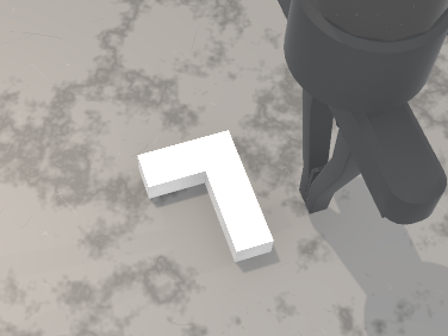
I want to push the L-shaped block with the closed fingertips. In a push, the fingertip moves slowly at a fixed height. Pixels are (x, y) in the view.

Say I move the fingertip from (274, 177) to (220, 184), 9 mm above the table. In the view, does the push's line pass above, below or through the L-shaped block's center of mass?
Through it

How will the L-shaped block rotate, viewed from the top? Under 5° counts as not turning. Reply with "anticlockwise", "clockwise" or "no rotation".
no rotation
